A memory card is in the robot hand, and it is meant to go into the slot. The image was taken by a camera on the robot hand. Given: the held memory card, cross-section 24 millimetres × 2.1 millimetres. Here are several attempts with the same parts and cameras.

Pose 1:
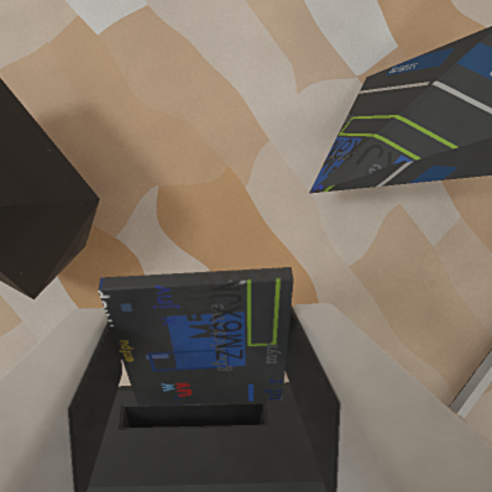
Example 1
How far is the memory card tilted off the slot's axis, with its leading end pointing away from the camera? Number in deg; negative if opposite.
0
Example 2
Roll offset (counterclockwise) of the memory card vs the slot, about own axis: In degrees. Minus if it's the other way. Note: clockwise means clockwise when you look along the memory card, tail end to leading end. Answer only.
0
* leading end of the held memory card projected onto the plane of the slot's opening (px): x=210, y=422

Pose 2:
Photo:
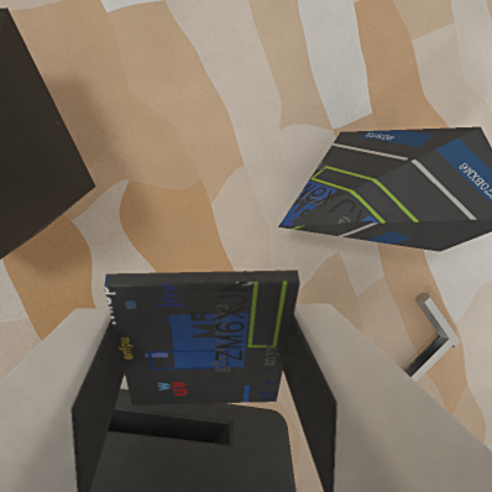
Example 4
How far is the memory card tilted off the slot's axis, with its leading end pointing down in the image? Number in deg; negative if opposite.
1
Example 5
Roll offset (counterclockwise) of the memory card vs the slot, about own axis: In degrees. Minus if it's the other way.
0
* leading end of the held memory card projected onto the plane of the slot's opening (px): x=180, y=429

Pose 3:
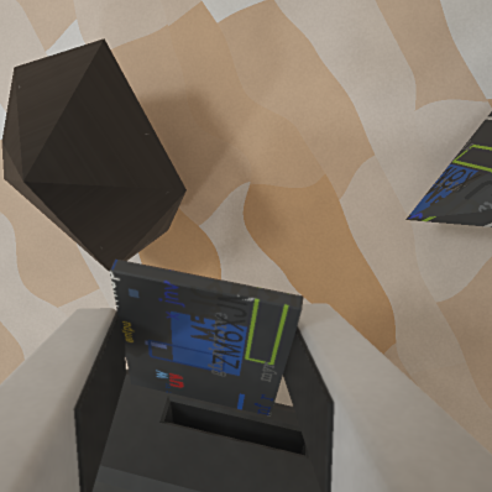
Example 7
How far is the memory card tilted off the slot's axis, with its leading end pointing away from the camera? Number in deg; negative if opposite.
0
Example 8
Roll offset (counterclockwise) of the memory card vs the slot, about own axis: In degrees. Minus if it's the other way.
1
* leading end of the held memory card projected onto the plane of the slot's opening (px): x=202, y=418

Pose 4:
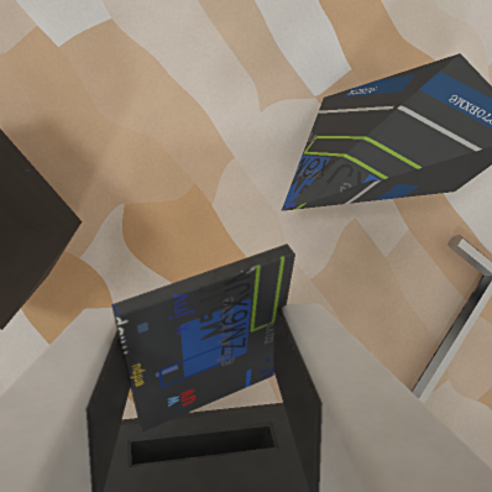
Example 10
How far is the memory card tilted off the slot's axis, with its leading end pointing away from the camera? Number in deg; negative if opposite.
2
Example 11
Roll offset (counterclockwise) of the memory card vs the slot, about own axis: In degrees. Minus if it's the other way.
15
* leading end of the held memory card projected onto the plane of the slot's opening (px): x=201, y=428

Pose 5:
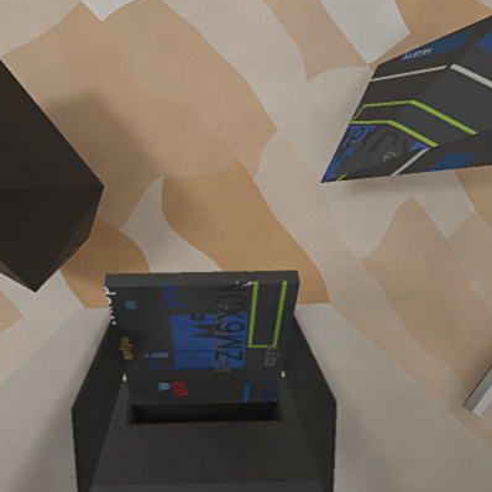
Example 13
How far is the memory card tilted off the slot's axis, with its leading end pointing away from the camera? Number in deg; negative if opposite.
0
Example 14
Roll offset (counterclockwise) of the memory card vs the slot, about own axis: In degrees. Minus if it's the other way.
0
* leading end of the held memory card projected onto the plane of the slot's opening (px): x=204, y=409

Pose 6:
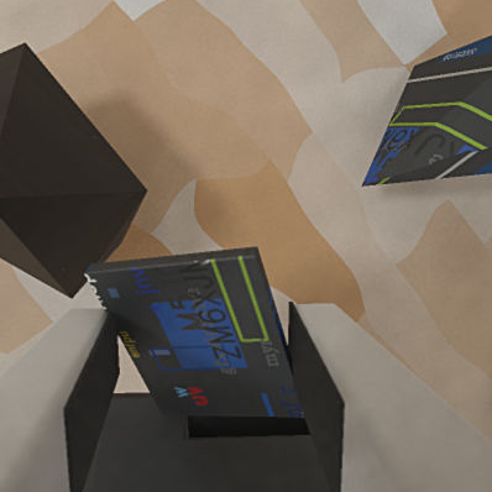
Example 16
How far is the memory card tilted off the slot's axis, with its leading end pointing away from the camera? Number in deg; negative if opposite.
-9
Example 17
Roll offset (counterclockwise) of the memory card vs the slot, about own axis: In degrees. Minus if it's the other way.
-12
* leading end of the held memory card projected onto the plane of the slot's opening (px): x=231, y=422

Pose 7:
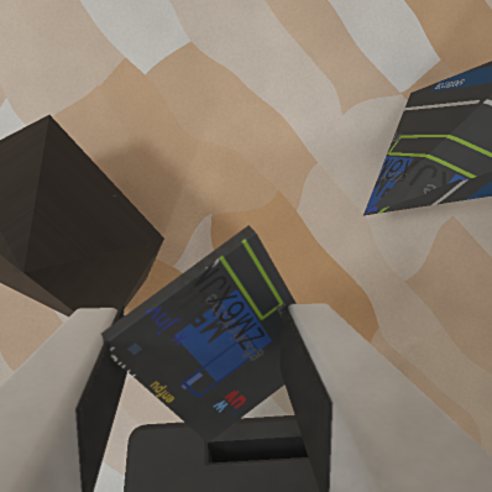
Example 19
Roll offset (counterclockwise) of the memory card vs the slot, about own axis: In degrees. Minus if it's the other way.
26
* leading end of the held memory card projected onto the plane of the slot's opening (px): x=266, y=441

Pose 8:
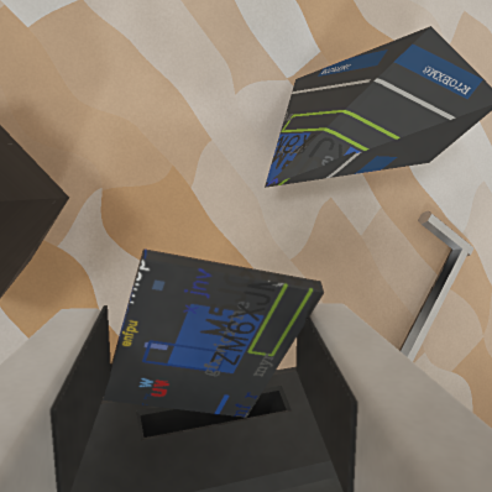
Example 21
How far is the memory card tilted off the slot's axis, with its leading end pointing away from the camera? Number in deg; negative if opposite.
-4
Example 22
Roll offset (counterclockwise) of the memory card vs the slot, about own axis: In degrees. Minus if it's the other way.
-13
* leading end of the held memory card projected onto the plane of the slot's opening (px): x=173, y=417
